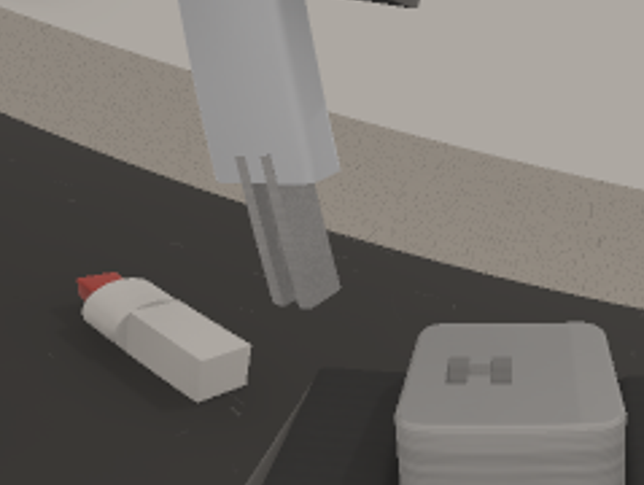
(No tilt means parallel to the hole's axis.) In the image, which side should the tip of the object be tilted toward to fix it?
Left

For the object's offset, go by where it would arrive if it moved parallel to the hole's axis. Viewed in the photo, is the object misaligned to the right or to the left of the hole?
Left

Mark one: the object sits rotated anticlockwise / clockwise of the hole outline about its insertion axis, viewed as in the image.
clockwise

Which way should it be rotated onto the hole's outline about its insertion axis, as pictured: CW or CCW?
CCW

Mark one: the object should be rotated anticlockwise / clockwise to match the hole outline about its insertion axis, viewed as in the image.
anticlockwise

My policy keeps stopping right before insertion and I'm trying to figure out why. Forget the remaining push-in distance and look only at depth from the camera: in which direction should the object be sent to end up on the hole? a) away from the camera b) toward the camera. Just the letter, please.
b

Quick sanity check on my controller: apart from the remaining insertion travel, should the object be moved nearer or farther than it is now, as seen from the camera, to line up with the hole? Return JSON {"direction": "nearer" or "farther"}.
{"direction": "nearer"}

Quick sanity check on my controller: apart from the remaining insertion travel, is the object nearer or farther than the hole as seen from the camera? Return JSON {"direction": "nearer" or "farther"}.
{"direction": "farther"}

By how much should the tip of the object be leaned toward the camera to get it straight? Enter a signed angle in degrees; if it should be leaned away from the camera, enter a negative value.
2°
